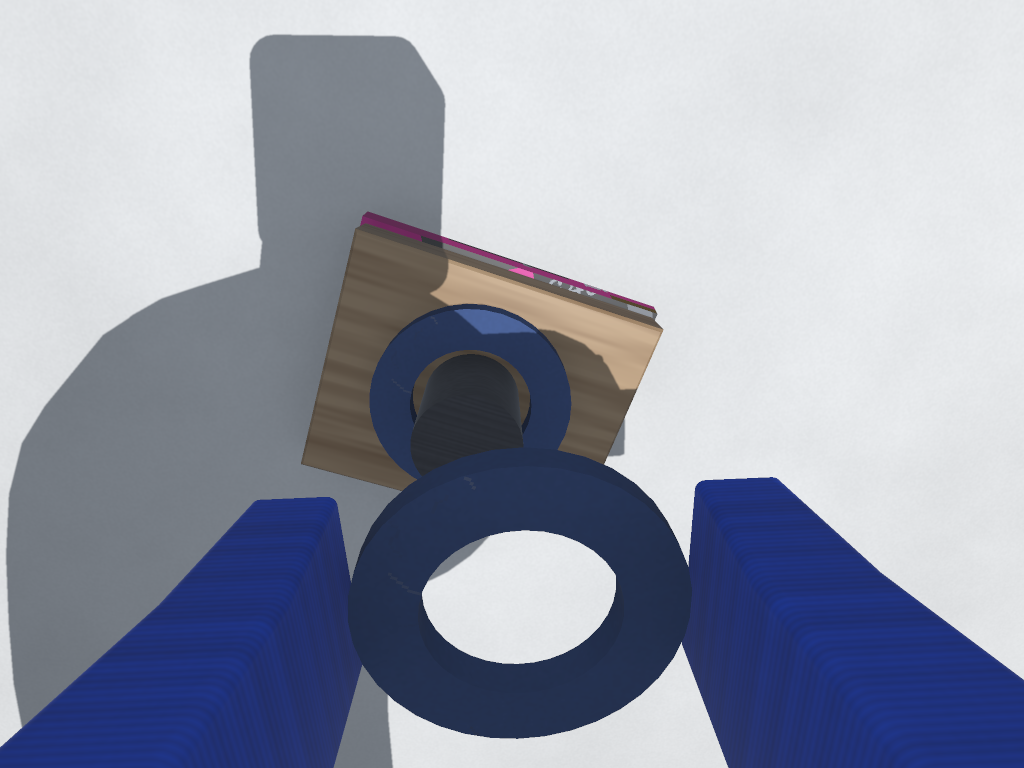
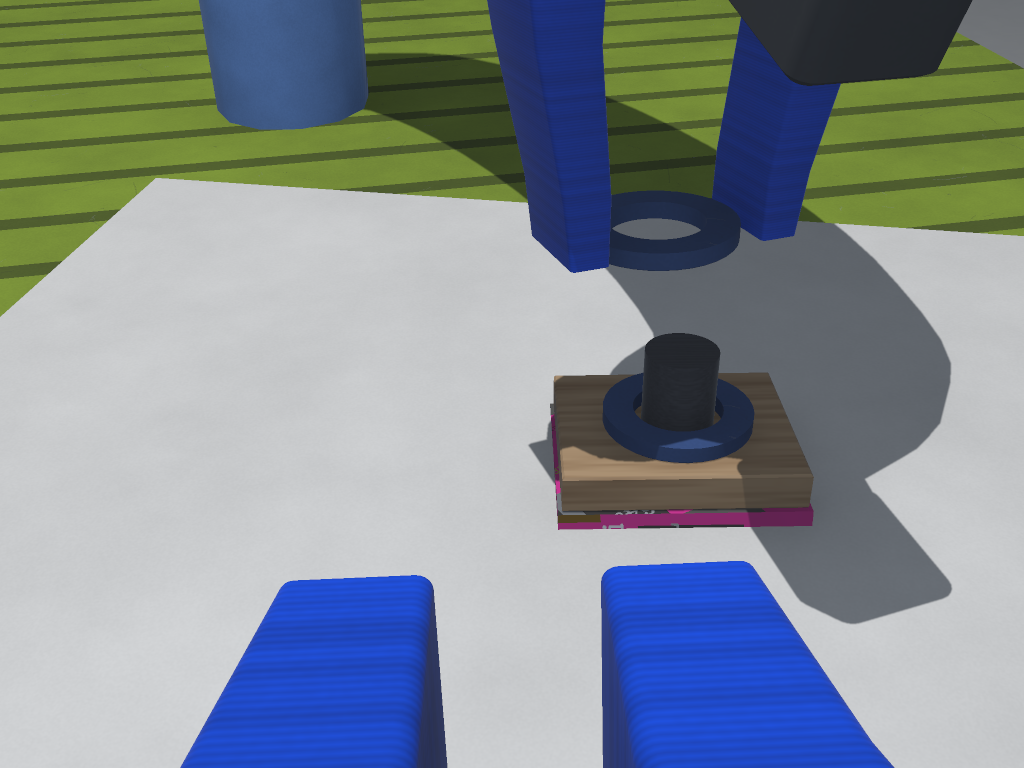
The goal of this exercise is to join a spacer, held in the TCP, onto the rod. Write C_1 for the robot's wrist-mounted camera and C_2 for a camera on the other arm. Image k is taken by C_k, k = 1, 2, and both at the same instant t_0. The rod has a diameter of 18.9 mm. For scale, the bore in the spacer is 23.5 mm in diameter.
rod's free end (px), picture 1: (467, 448)
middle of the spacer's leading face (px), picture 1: (519, 590)
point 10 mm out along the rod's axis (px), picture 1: (464, 479)
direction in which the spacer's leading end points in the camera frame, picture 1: [-0.05, -0.37, 0.93]
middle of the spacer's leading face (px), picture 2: (655, 237)
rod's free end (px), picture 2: (682, 350)
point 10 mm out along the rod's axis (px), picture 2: (685, 314)
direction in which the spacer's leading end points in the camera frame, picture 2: [0.03, 0.86, 0.51]
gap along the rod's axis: 30.5 mm
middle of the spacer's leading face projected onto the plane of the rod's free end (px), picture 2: (649, 349)
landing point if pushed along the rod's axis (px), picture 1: (512, 465)
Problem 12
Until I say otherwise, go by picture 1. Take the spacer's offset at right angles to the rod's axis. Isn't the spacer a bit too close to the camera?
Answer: No
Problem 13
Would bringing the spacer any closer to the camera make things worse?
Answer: No
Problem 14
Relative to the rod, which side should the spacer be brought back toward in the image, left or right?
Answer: Left
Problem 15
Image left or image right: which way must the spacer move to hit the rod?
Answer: Image left
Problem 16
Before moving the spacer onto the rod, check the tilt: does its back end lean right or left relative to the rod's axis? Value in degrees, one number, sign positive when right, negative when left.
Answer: +1
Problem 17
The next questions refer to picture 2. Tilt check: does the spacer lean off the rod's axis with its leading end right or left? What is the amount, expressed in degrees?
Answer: right, 1°
